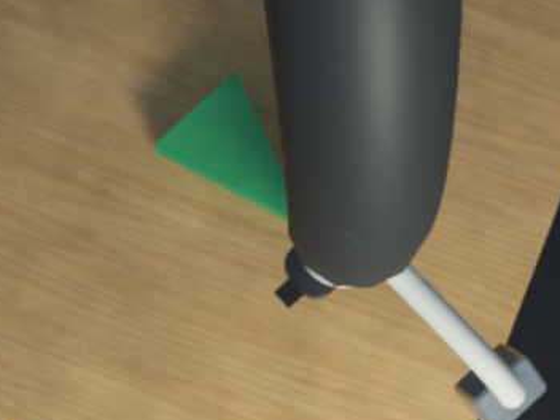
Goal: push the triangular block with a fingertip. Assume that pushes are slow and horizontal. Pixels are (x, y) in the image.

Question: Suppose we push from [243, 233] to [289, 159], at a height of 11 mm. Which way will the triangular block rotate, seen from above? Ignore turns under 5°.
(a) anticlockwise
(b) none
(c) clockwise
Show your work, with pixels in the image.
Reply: In the image, it goes mostly up.
The center of mass is at [232, 150].
The push's line passes right of the center of mass.
Pushing up, right of the center of mass, turns it counterclockwise.
Answer: a
